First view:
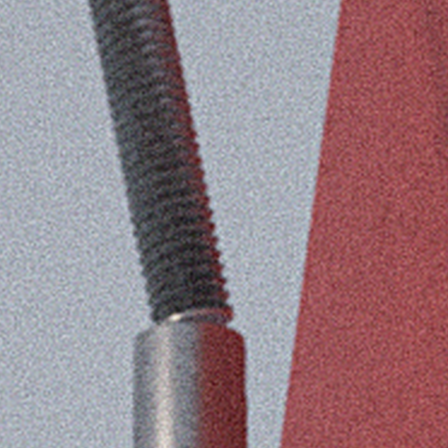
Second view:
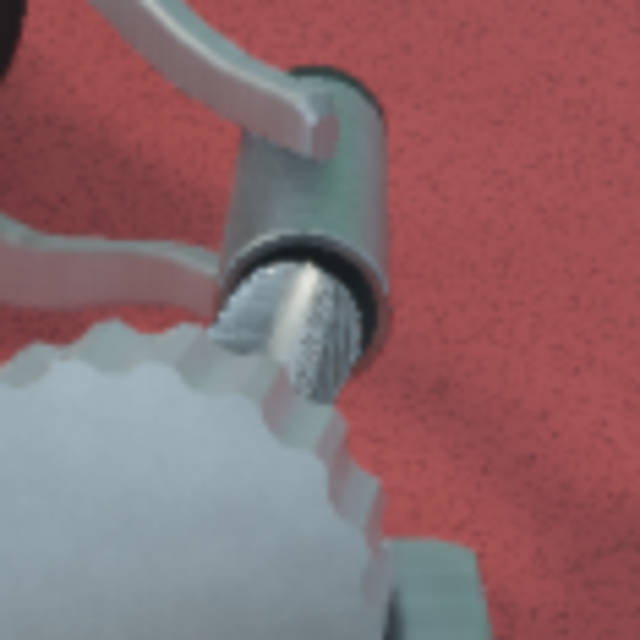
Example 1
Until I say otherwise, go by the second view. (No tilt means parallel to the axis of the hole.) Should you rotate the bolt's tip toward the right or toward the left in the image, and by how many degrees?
Toward the left, 7°

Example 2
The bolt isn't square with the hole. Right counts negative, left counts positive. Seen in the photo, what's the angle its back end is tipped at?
7°

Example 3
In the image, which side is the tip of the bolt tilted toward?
Right

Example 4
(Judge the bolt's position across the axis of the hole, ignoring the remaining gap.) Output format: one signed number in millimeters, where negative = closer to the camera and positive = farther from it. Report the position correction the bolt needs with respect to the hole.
-1

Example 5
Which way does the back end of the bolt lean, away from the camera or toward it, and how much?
Toward the camera, 11 degrees.

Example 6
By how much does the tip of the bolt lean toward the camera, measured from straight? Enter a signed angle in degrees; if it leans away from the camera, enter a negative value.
-11°
